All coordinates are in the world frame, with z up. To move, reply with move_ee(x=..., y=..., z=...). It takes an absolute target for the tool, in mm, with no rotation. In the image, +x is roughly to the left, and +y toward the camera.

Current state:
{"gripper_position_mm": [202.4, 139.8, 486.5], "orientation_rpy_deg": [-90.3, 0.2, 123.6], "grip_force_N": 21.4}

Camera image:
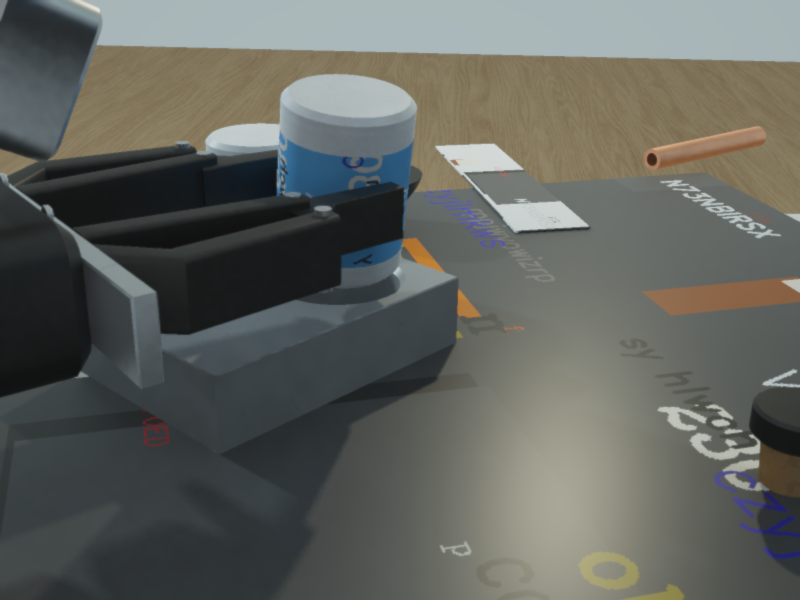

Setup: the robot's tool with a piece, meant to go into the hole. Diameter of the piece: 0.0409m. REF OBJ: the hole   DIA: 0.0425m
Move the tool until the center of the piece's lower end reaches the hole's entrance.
move_ee(x=202.1, y=128.0, z=475.3)
